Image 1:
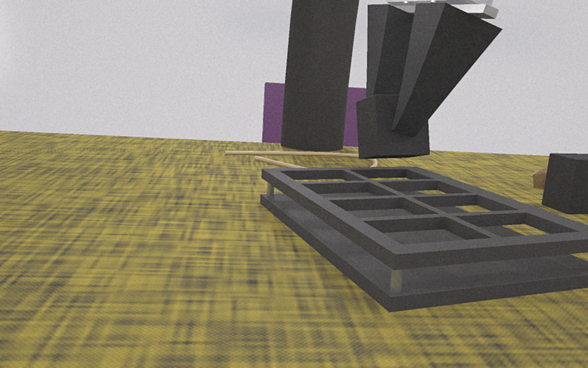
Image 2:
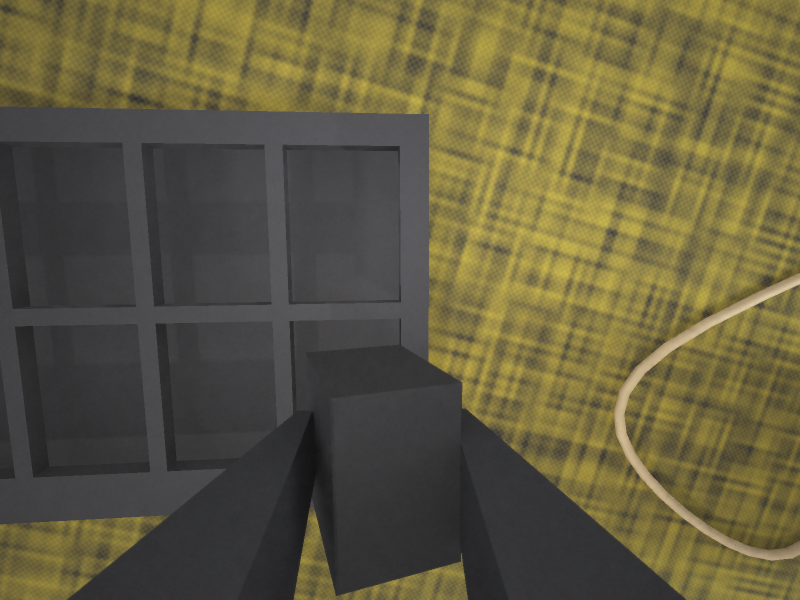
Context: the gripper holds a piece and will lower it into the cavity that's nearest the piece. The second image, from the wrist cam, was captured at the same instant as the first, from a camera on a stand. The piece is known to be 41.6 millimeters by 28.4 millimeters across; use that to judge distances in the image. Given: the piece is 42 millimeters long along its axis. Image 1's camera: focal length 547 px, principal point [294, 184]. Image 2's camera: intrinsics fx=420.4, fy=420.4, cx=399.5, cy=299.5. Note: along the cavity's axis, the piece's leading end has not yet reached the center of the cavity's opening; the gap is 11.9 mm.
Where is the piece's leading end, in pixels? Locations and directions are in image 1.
[393, 157]

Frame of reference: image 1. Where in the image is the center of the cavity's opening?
[390, 174]

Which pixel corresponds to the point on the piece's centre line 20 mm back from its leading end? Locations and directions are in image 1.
[392, 129]

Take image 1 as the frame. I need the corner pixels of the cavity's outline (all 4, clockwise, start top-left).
[348, 169], [406, 168], [434, 178], [372, 180]

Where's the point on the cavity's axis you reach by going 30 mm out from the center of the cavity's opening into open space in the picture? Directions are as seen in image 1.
[394, 132]

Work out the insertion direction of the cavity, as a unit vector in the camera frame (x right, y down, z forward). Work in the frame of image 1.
[-0.06, 0.97, 0.21]

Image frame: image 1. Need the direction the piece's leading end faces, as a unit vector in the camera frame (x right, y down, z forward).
[0.05, 1.00, -0.02]

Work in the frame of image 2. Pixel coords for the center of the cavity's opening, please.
[347, 392]

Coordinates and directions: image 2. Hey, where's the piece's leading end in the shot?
[355, 415]

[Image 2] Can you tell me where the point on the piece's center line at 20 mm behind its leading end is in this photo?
[373, 443]

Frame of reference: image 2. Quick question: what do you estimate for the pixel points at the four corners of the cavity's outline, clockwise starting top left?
[289, 320], [400, 318], [401, 460], [295, 465]

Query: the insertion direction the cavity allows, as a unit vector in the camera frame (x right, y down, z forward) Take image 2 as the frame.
[-0.08, -0.12, 0.99]

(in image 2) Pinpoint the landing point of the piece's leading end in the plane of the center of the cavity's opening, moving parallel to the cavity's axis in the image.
[356, 401]

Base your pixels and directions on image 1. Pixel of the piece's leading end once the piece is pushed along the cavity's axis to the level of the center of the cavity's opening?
[392, 173]

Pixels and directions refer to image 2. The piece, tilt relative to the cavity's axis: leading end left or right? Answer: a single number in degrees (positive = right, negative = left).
-14

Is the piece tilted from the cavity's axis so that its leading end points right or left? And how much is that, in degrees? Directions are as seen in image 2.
14 degrees left

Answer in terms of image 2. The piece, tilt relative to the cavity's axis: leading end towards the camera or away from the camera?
away

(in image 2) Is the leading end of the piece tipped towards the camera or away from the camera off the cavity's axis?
away

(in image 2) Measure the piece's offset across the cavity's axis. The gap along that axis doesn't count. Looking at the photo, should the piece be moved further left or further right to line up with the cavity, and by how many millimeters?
Further left, 3.1 mm

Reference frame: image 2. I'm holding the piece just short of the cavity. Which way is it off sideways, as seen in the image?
Right.

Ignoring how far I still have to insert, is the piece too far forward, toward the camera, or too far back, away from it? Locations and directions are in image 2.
It's too far back.

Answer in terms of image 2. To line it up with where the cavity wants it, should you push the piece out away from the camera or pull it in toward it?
Pull in

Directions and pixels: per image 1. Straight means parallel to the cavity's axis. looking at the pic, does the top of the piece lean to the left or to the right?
left

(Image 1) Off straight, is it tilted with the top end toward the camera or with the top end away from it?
Top away

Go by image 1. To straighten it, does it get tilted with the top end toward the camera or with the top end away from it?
Top toward
